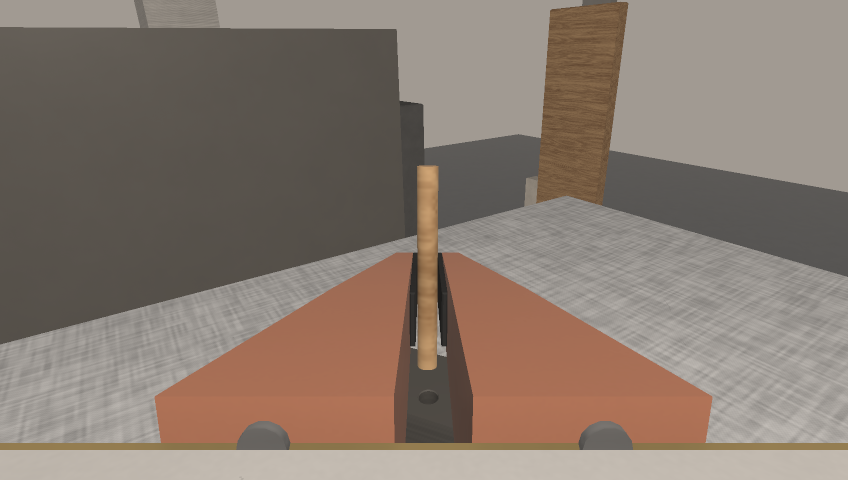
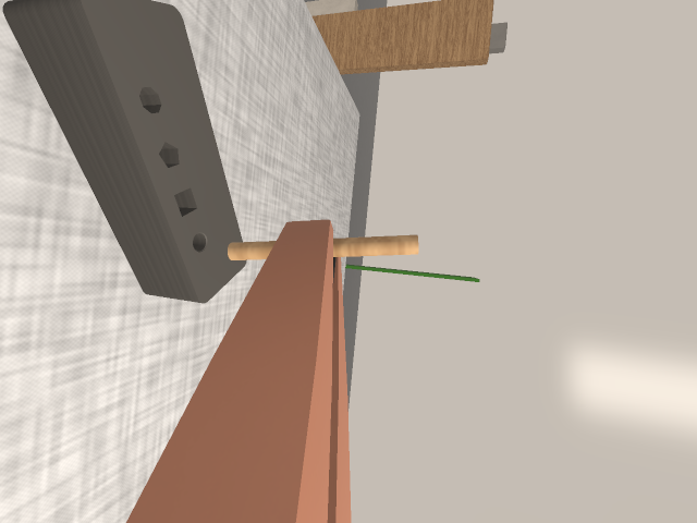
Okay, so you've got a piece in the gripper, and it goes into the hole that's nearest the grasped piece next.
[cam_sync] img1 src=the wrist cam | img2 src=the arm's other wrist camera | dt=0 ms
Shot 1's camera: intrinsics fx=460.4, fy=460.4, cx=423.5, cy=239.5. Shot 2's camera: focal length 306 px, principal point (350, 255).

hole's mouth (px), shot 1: (428, 396)
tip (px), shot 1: (427, 365)
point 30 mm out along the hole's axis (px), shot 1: (426, 318)
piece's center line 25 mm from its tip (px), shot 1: (427, 289)
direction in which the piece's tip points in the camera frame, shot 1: [0.00, 0.98, 0.22]
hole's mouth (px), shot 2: (200, 242)
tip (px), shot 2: (232, 251)
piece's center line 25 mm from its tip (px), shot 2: (303, 248)
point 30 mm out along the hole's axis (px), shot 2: (275, 249)
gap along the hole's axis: 14.7 mm
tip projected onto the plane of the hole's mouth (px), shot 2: (196, 247)
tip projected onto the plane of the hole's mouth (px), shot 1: (428, 402)

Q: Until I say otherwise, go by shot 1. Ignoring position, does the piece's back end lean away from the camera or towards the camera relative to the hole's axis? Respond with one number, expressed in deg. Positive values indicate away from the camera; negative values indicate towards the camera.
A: 10

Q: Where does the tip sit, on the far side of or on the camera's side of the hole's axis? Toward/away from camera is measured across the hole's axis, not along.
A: camera's side

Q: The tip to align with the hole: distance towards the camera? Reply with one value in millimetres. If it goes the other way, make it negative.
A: -2.6

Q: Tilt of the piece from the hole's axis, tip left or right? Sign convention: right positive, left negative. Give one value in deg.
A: -1

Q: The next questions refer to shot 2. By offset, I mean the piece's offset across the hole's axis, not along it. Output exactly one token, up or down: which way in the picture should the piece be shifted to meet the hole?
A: up
